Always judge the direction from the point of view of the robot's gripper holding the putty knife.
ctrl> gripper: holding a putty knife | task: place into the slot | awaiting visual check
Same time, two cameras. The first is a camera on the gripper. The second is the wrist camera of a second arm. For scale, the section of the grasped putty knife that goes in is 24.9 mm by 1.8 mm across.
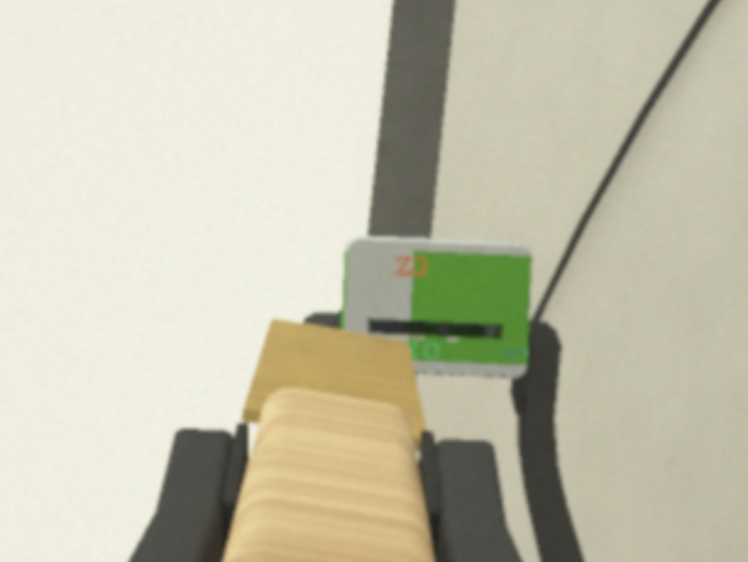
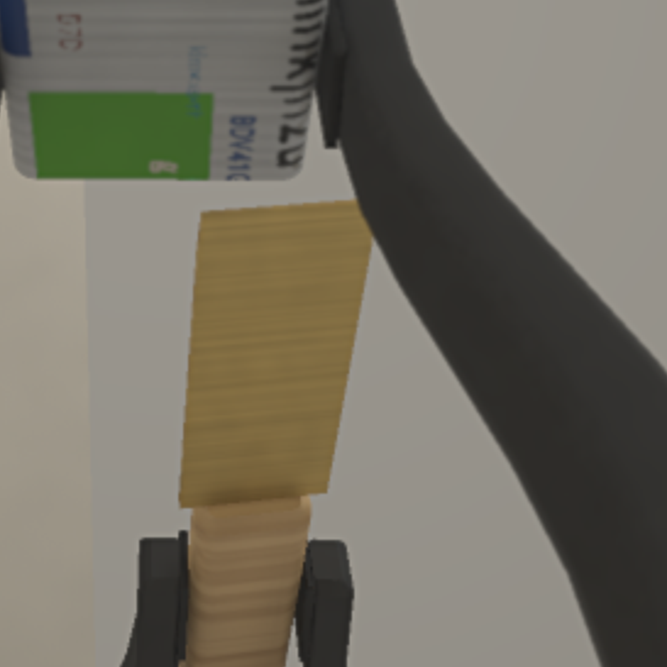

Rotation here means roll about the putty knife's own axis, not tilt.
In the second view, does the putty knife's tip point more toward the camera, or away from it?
Toward

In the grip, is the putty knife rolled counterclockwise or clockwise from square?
Clockwise
